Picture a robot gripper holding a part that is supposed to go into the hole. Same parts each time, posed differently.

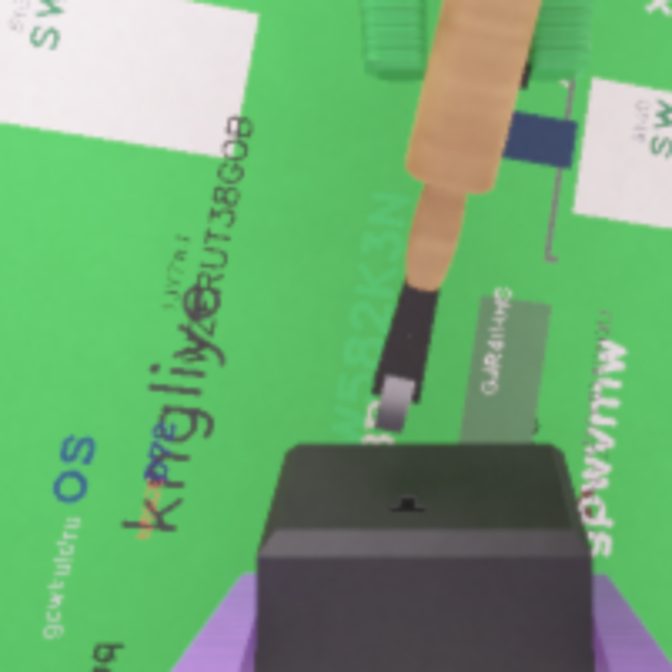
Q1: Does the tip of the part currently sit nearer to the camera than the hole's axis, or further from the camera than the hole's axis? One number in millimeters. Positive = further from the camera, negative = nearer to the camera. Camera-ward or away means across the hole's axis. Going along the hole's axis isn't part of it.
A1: +1
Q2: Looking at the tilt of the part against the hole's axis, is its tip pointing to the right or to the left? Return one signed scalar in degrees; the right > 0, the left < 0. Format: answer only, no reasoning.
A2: -12
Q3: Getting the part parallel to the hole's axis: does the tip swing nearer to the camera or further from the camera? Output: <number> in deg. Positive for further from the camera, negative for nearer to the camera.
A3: -16
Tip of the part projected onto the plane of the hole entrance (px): x=388, y=500

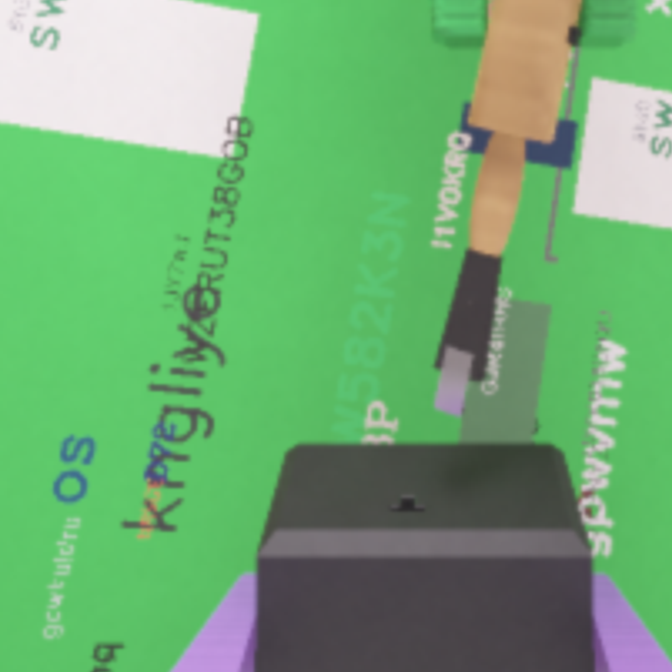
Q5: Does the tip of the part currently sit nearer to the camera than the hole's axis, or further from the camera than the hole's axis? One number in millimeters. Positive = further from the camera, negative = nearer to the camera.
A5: +1
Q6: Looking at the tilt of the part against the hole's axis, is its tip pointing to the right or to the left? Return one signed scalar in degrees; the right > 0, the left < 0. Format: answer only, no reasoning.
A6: -12
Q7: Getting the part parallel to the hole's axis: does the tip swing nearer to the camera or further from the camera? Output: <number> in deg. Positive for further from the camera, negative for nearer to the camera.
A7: +5
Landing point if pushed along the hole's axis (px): x=451, y=501

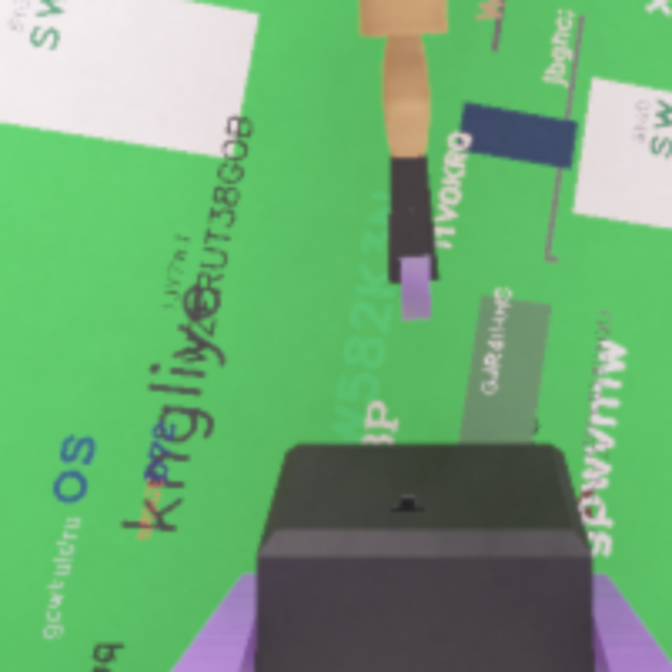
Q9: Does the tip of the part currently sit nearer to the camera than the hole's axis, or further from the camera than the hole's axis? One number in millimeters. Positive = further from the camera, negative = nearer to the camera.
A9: -1
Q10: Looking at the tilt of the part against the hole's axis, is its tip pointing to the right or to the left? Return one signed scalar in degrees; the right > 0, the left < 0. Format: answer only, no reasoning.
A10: +2
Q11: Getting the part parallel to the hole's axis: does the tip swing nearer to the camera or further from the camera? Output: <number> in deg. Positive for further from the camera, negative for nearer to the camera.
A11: 0
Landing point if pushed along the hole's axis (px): x=414, y=507

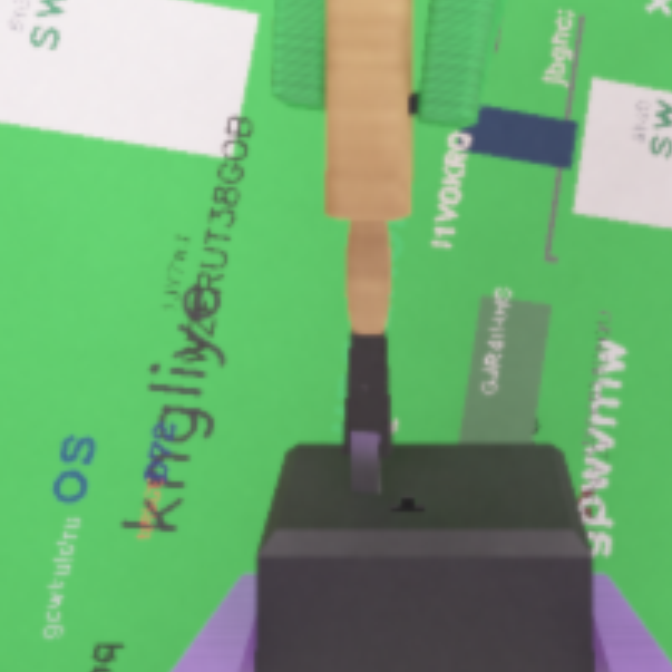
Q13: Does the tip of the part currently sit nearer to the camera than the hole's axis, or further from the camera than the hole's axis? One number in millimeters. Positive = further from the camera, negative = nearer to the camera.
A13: +3
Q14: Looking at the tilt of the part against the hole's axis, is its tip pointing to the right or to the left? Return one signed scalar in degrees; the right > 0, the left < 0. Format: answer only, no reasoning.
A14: 0
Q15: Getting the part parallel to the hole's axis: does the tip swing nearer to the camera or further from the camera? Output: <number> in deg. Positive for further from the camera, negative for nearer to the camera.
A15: -2
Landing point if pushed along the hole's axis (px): x=367, y=492

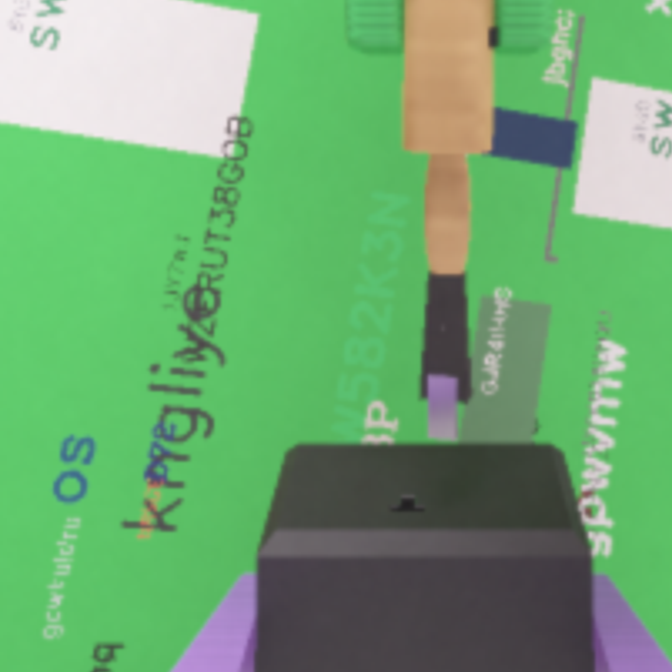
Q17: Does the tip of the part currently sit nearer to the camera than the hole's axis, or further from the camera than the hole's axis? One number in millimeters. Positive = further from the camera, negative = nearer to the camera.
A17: -2
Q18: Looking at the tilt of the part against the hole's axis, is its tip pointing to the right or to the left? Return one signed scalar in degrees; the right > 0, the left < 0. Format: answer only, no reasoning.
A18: -1
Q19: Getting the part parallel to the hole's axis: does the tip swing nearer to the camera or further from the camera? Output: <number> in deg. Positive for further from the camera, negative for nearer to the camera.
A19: 0
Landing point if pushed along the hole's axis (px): x=445, y=510

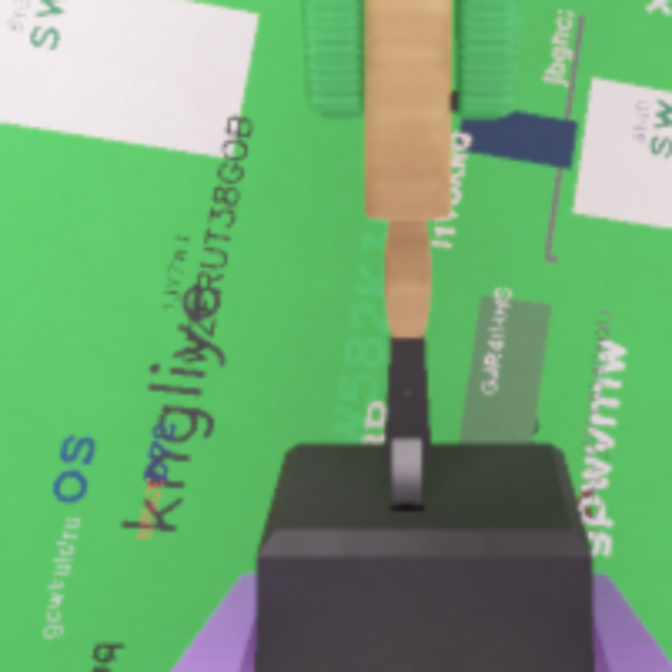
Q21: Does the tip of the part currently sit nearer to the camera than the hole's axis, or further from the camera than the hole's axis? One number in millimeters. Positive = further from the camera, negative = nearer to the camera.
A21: 0
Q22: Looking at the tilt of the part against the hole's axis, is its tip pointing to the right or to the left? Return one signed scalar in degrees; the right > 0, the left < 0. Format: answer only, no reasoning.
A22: 0
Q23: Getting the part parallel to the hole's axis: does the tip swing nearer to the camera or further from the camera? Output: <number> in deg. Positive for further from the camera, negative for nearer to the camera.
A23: 0
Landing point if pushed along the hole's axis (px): x=407, y=503

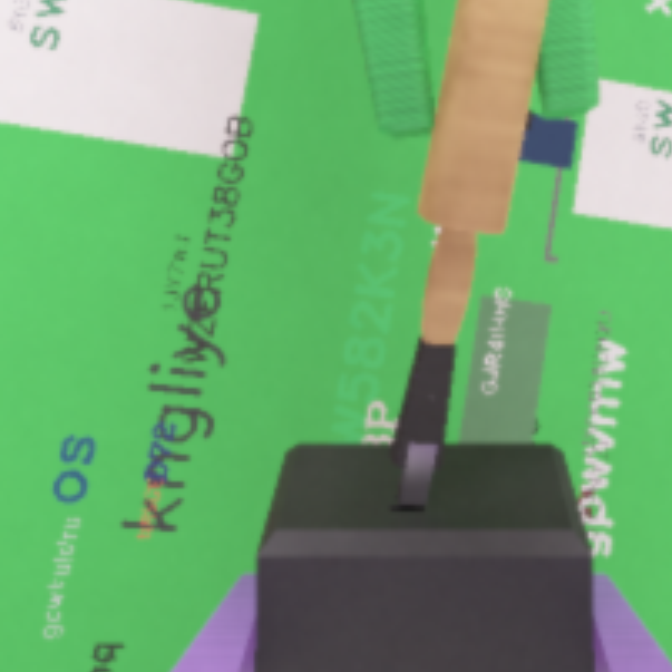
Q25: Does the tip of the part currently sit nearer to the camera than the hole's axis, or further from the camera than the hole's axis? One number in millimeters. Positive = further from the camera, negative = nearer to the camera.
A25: 0
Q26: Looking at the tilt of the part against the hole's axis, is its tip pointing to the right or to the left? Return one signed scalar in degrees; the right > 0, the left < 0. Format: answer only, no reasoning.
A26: -11
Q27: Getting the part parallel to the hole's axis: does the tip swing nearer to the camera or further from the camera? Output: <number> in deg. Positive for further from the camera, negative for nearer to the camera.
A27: -2
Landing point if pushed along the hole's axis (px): x=408, y=503

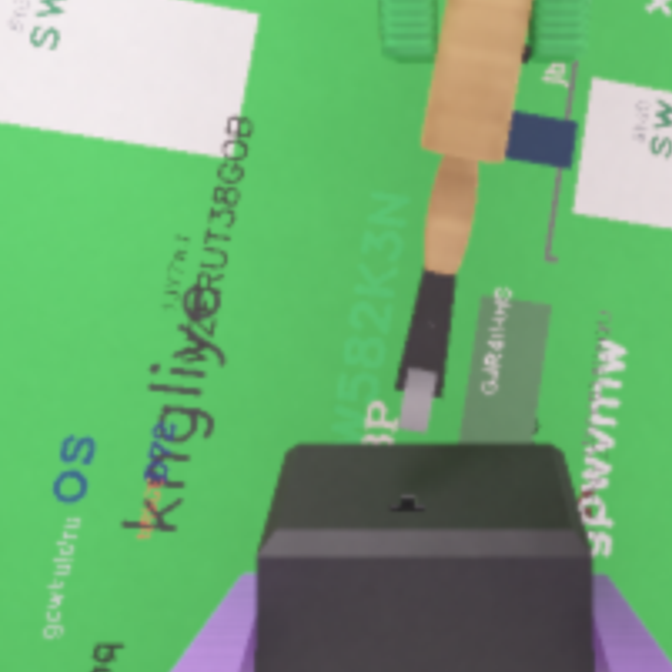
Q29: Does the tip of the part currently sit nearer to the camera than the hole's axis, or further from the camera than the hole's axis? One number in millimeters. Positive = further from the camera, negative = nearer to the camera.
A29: +3
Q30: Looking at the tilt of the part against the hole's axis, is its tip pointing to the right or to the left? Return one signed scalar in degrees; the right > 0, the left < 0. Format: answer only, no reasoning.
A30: -10
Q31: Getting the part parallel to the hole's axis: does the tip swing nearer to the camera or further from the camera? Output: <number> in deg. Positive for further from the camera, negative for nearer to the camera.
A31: 0
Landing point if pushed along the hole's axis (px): x=412, y=493
